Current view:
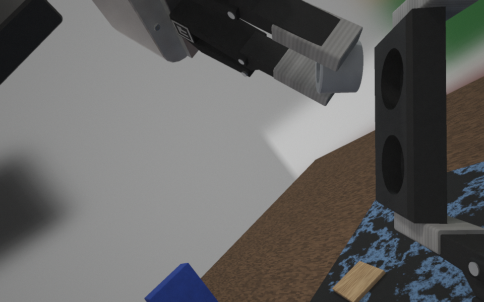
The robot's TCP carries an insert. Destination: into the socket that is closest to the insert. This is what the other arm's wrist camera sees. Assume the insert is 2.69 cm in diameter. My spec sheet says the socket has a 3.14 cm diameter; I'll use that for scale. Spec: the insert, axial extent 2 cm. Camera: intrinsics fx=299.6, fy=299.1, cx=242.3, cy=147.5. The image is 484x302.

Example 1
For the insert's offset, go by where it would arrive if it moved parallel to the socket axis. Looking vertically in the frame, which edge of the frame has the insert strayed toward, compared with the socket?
The top edge

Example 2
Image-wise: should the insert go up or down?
Down

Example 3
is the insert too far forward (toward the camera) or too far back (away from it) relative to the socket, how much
too far back, 4 mm

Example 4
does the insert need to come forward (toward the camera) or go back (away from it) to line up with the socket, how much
forward, 4 mm
